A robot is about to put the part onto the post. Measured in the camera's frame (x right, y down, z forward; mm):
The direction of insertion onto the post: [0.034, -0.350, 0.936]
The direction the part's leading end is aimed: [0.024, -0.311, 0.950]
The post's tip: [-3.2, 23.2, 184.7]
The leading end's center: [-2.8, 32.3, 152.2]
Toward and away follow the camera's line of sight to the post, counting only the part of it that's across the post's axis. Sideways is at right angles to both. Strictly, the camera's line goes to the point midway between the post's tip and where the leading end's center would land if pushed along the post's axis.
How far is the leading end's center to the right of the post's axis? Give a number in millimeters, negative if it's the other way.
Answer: +1.3
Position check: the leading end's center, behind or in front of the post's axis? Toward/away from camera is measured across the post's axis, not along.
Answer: In front
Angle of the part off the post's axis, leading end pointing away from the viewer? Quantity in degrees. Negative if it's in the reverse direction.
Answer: +2
